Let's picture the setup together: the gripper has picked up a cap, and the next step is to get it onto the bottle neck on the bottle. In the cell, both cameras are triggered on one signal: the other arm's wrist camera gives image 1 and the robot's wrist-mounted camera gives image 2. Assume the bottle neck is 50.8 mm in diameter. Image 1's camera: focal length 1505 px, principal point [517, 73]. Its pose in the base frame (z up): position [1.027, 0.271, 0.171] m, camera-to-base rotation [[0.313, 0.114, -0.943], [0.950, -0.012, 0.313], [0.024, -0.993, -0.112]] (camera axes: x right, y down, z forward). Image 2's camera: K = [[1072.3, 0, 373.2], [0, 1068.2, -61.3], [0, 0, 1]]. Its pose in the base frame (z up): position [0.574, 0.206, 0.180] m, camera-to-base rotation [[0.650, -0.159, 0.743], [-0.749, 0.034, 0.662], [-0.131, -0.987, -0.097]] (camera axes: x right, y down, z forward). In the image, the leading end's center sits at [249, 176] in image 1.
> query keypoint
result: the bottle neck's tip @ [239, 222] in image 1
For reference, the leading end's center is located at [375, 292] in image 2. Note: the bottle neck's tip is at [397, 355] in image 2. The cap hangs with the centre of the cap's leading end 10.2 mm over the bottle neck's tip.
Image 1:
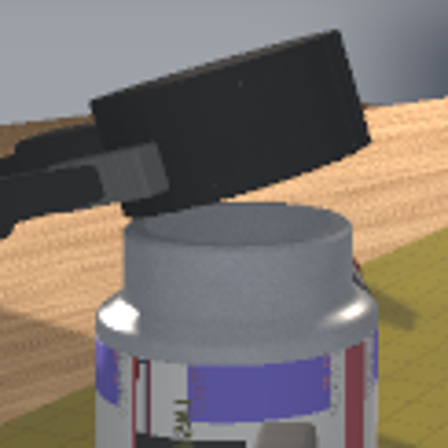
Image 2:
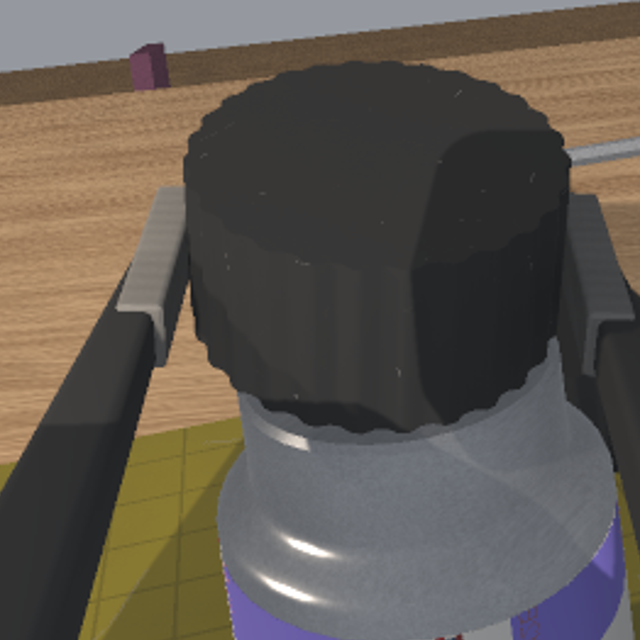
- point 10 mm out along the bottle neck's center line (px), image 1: [239, 178]
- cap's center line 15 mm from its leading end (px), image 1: [230, 113]
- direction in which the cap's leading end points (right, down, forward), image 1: [0.27, 0.96, 0.09]
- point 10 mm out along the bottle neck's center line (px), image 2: [388, 294]
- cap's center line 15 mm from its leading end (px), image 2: [376, 212]
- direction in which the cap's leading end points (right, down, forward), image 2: [-0.01, 0.94, 0.35]
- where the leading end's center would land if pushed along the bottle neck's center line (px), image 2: [383, 353]
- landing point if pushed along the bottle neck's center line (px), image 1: [249, 221]
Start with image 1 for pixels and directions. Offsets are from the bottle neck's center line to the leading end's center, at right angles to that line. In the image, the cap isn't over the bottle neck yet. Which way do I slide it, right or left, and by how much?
Left, 2.2 mm
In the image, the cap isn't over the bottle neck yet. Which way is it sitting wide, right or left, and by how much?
Right, 2.2 mm
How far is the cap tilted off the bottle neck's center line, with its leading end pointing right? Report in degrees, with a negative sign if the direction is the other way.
16.7
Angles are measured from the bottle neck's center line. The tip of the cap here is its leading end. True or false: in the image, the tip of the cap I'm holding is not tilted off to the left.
True
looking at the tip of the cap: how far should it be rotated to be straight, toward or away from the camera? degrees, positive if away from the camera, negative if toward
+4.0°
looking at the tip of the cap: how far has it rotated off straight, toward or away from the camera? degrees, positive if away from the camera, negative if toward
-4.0°
